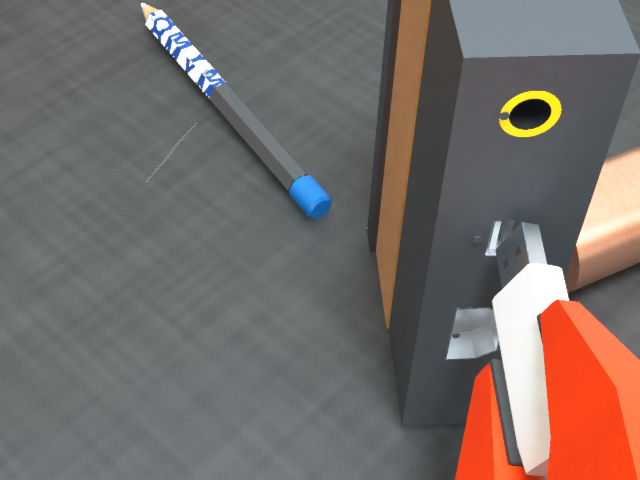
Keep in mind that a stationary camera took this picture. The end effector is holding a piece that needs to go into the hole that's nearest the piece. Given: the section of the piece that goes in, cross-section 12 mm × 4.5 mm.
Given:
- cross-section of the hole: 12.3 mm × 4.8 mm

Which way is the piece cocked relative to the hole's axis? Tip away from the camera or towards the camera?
towards
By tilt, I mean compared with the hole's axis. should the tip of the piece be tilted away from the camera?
yes
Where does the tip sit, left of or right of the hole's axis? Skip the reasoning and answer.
right
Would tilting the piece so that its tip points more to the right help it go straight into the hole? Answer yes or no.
no
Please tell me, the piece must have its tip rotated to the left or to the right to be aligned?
To the left.
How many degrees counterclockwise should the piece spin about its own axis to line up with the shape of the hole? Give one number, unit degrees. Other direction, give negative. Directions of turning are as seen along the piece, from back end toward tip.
+19
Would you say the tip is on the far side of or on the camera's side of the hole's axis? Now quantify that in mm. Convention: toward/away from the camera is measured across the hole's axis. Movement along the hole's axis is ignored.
1.9 mm to the camera's side
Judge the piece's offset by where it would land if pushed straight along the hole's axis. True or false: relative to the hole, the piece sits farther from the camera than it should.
False
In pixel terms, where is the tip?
(516, 237)
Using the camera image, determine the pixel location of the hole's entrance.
(499, 238)
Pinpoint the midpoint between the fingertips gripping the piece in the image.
(523, 338)
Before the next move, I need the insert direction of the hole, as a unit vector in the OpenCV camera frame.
[-0.07, -0.76, 0.64]
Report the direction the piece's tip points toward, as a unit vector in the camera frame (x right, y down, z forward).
[-0.06, -0.84, 0.54]
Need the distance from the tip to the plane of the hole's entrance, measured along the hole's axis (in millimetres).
2.4
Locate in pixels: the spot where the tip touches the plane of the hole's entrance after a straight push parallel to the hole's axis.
(514, 229)
